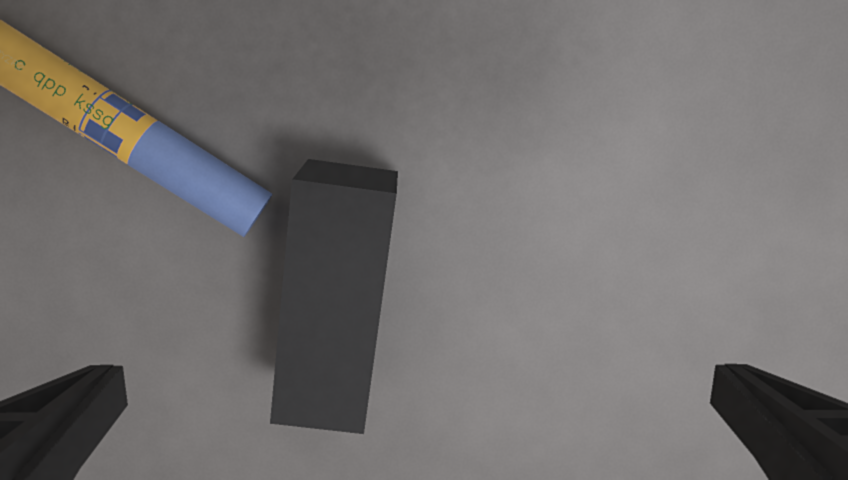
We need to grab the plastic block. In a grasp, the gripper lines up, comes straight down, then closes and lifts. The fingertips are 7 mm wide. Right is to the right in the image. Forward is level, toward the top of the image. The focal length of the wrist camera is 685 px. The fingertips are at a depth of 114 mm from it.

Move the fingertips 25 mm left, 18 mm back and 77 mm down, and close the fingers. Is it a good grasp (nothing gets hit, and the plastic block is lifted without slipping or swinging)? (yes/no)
no
